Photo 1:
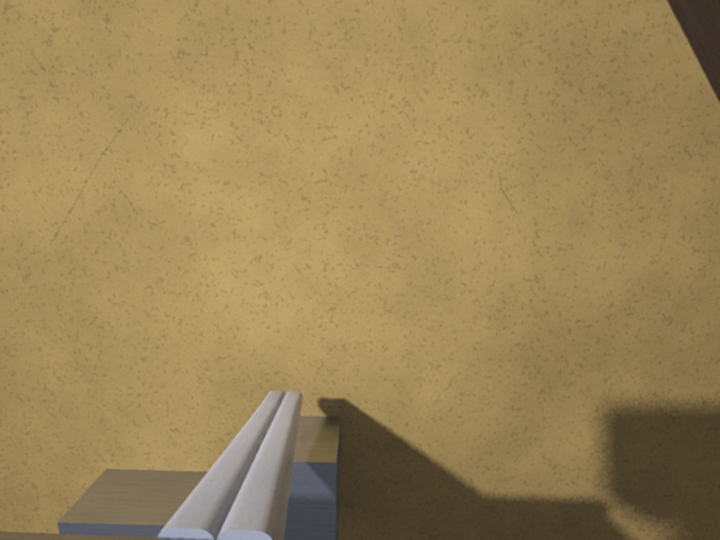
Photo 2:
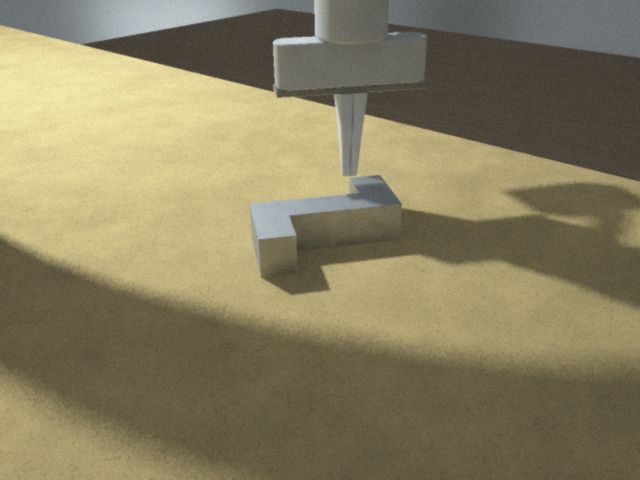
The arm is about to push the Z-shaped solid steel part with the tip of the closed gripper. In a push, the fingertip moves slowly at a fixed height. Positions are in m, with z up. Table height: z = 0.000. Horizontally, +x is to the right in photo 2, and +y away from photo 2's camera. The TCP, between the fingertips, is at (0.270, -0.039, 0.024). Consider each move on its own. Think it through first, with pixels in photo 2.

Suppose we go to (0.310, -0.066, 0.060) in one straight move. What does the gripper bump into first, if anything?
Path of the gripper's tip: (349, 175) to (399, 147)
Height above the table: 0.024 m to 0.060 m
Nothing is in the way.
Answer: Nothing

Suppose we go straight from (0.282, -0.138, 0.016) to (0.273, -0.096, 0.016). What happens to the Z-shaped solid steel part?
Center of mass: (325, 222)
Path: (370, 235) to (356, 211)
Looking along the push, its line passes 0.029 m right of the center of mass.
Pushing on the right turns it counterclockwise.
Answer: It slides, and turns counterclockwise by about 25° (seen from above).

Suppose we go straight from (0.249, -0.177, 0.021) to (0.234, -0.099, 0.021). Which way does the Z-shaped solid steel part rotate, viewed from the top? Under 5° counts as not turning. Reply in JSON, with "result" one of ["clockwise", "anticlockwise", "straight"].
Center of mass: (325, 222)
Path: (327, 256) to (307, 208)
Looking along the push, its line passes 0.011 m left of the center of mass.
Pushing on the left turns it clockwise.
Answer: {"result": "clockwise"}
